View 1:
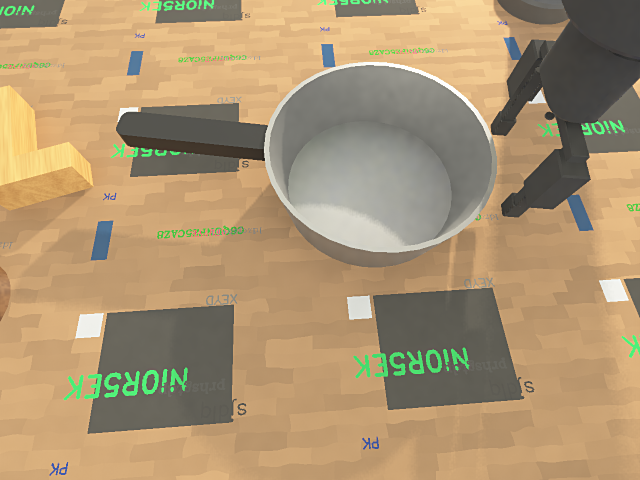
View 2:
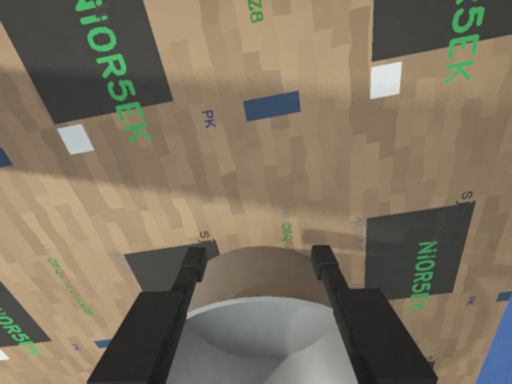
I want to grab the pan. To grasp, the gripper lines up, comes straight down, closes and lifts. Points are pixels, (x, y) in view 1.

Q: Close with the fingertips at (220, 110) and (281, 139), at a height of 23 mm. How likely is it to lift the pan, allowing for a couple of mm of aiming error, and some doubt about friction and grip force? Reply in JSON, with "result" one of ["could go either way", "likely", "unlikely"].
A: {"result": "unlikely"}
